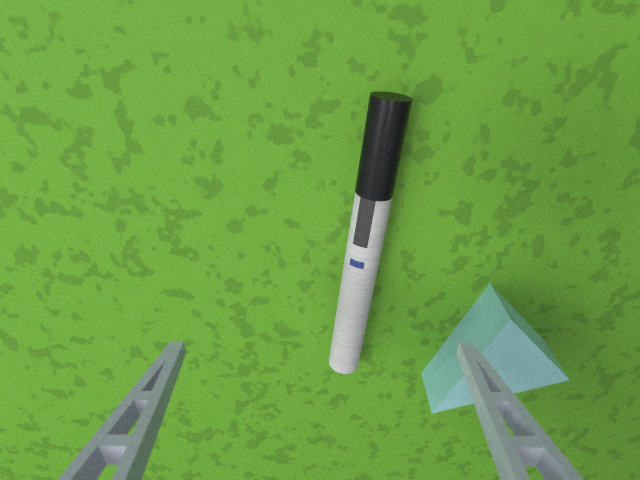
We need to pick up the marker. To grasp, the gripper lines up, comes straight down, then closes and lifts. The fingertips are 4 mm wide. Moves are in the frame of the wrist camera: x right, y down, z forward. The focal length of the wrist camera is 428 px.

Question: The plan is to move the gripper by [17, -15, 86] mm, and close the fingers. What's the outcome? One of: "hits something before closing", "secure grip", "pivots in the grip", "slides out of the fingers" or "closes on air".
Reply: secure grip

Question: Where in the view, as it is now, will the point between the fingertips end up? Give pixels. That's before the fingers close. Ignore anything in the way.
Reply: [356, 270]

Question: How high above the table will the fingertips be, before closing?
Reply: 8 mm

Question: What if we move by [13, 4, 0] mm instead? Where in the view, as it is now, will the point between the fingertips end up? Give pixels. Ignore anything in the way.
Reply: [370, 361]

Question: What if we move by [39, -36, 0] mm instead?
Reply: [465, 216]

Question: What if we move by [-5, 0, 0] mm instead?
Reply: [303, 347]

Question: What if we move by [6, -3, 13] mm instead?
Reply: [341, 327]

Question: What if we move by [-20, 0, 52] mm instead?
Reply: [270, 314]

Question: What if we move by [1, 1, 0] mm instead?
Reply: [325, 350]

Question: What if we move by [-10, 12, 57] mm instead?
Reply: [296, 342]

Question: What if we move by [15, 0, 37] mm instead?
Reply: [363, 321]
